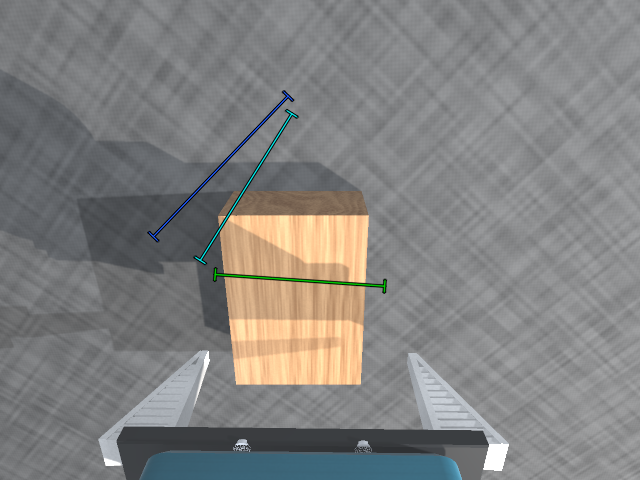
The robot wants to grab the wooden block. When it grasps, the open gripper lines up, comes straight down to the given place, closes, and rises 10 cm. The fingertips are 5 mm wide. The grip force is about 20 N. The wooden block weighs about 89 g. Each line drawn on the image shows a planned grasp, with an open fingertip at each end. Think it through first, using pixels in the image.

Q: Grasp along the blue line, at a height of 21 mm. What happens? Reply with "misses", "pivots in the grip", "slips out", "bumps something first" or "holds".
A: Open fingertips: [153, 236] and [288, 96]
Way in: clear.
Between the pads: nothing. They close 9 mm to the side of it.
Answer: misses
